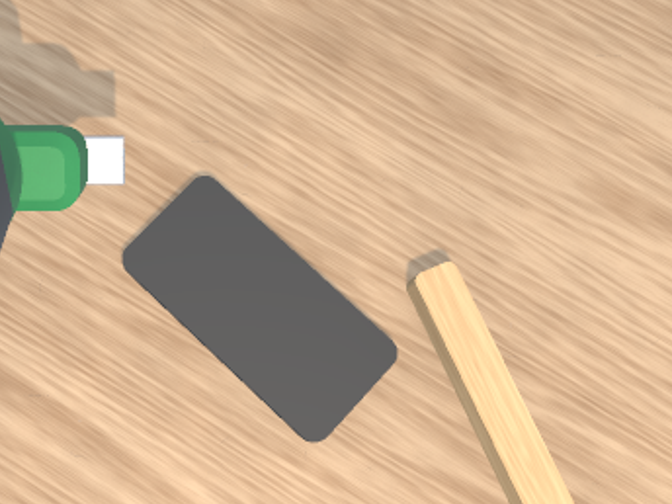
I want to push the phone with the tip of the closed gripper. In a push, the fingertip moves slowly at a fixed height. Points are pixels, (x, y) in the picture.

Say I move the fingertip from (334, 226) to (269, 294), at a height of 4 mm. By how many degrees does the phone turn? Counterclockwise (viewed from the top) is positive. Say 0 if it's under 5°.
0
